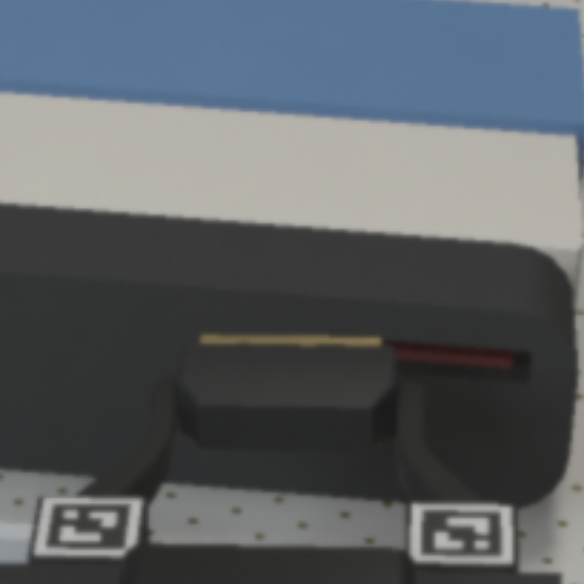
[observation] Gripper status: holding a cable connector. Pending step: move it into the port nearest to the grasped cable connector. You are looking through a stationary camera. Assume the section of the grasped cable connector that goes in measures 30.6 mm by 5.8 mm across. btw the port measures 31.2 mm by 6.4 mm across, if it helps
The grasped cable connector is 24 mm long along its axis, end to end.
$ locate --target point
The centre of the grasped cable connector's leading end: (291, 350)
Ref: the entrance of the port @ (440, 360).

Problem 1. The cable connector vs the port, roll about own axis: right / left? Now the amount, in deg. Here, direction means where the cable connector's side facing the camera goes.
left, 4°

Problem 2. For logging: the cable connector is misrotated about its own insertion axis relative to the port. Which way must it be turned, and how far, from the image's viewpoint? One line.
clockwise 4 degrees

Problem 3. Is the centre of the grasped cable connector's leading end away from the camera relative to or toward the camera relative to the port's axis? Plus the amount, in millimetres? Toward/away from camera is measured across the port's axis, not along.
toward, 7.1 mm

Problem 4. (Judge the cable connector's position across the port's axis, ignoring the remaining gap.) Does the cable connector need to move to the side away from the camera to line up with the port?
Yes

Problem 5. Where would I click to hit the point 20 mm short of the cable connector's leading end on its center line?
(286, 414)

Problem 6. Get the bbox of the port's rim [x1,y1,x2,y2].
[348, 337, 533, 383]

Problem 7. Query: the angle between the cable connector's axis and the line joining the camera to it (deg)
31°

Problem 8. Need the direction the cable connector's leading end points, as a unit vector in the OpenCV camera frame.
[0.09, -0.40, 0.91]

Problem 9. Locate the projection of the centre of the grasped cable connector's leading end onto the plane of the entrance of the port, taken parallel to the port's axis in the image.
(293, 317)

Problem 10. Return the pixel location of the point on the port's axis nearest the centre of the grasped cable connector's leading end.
(440, 393)
